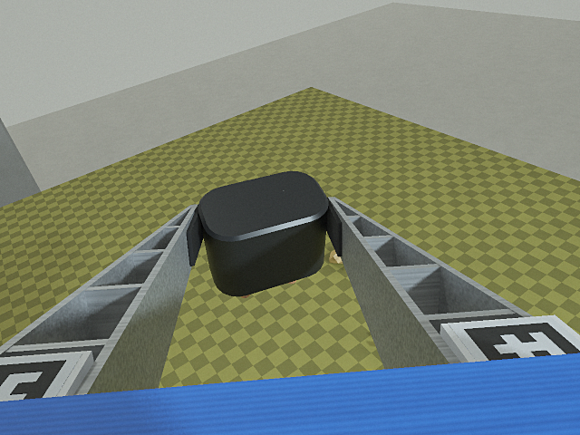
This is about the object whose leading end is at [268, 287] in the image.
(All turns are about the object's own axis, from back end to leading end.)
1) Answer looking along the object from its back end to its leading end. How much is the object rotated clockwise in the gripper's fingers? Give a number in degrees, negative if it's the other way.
-16
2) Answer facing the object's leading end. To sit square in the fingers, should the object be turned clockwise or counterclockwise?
Counterclockwise
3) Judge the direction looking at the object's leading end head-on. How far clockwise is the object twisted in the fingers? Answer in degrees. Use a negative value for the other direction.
16
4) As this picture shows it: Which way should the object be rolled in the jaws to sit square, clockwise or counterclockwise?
Clockwise
